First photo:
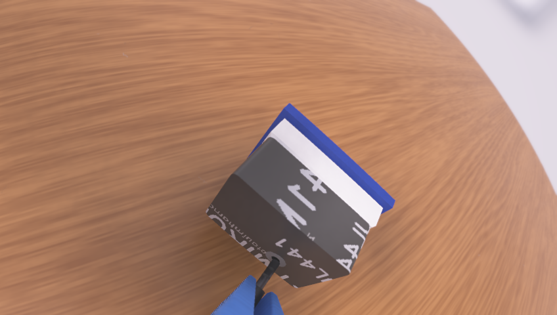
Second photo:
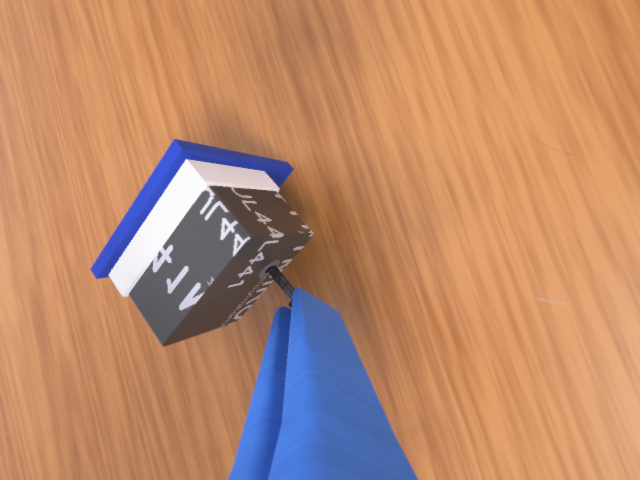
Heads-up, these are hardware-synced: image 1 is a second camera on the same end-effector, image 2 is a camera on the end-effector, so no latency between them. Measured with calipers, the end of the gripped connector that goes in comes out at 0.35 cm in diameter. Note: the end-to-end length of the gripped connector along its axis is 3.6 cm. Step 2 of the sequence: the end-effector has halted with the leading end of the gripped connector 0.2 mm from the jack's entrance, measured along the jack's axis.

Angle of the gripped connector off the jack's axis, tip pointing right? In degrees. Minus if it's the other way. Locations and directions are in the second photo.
0.1
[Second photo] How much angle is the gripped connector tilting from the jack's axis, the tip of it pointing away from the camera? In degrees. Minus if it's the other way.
-0.1
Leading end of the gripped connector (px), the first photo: (276, 260)
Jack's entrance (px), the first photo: (275, 259)
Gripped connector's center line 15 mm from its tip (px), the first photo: (255, 290)
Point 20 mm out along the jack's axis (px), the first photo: (247, 299)
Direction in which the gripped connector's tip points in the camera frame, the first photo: [0.50, -0.57, 0.65]
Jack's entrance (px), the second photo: (269, 269)
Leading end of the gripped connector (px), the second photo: (271, 267)
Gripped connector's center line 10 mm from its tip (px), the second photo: (288, 289)
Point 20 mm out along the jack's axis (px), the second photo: (305, 313)
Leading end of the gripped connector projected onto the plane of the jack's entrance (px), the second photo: (270, 267)
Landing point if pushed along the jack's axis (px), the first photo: (277, 260)
